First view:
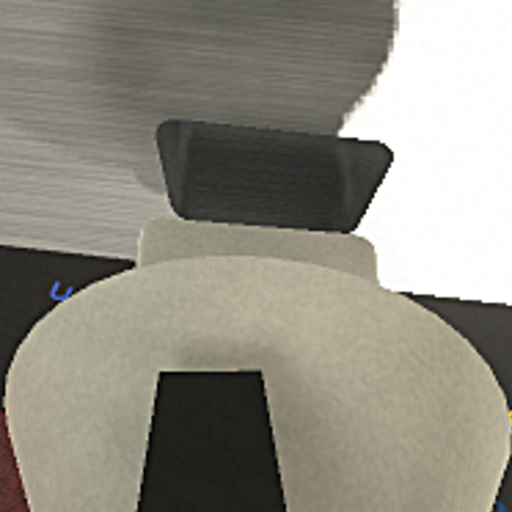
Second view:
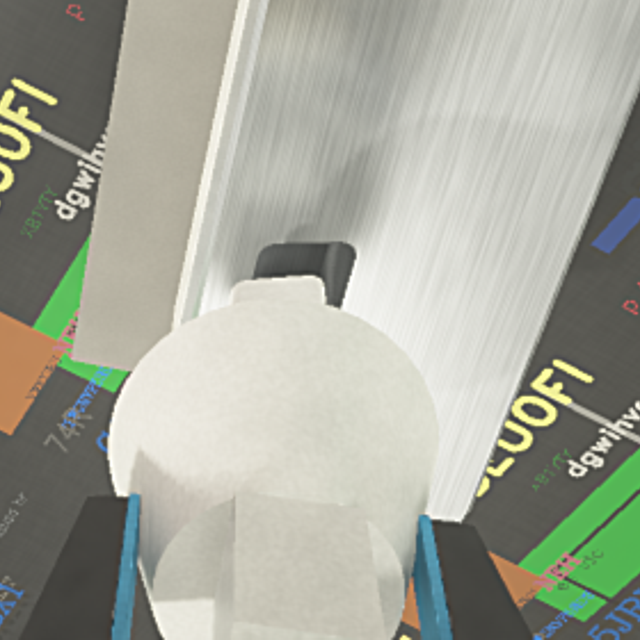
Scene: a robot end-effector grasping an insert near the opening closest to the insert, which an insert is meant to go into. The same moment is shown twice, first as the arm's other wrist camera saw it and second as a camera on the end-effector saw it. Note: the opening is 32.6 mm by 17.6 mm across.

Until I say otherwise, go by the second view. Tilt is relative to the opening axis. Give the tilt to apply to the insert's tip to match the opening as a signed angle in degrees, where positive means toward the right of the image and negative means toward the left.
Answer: +1.6°

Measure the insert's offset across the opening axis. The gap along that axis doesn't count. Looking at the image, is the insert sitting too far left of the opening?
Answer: Yes

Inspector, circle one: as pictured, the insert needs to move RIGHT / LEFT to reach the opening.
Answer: Right

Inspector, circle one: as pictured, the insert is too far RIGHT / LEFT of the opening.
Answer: Left

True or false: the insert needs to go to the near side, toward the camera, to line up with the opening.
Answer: False

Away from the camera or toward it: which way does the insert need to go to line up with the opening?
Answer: away

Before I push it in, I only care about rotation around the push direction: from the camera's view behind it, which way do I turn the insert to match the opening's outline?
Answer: Clockwise

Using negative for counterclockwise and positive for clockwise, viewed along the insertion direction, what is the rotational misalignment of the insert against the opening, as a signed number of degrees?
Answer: -2.6°
